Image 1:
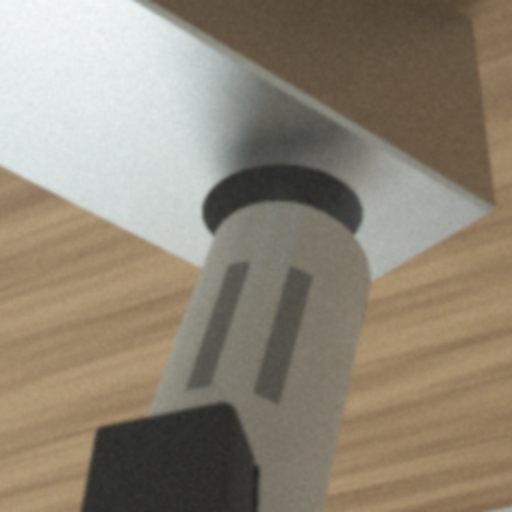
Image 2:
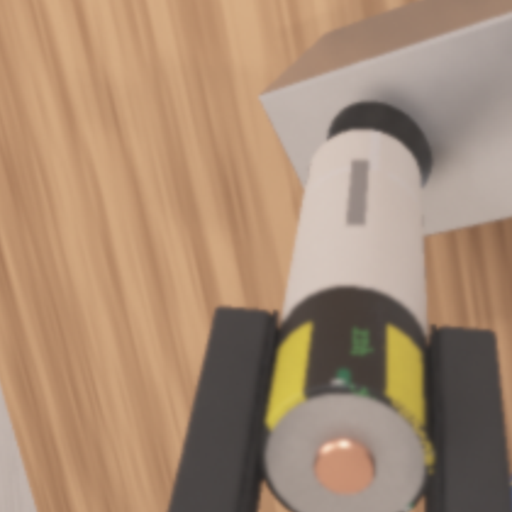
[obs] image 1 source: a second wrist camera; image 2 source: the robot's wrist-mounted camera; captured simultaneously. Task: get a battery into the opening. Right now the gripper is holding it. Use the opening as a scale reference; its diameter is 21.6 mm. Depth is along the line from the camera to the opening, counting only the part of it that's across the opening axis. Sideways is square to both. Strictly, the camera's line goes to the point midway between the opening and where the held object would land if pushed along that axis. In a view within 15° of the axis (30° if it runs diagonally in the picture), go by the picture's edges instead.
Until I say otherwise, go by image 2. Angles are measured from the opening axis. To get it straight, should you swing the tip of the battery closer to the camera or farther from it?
closer
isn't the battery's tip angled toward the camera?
no
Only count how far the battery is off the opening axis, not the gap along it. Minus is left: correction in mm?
-1.0 mm
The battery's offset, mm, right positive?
1.0 mm
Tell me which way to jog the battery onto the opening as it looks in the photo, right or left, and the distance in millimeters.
Left, 1.0 millimeters
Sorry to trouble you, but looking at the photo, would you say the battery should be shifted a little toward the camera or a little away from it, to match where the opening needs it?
toward
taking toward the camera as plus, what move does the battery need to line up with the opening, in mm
+0.9 mm
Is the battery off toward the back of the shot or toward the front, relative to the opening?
Toward the back
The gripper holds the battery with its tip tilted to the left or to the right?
The tip is tilted to the left.
